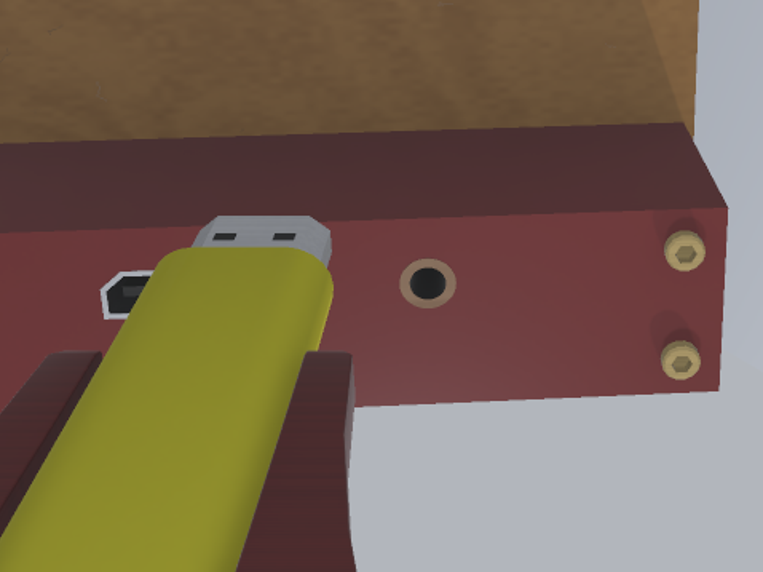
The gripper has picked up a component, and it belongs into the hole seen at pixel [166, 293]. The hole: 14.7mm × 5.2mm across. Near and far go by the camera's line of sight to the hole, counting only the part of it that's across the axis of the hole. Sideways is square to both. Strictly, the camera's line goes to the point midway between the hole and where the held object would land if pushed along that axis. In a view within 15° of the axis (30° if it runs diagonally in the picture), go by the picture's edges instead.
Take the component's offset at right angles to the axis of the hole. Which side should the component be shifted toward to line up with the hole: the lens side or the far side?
the far side
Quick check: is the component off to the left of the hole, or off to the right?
It's off to the right.
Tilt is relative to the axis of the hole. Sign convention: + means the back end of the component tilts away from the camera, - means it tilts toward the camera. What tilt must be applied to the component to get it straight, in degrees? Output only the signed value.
-5
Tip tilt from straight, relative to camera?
5° toward the camera.
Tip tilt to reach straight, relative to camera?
5° away from the camera.
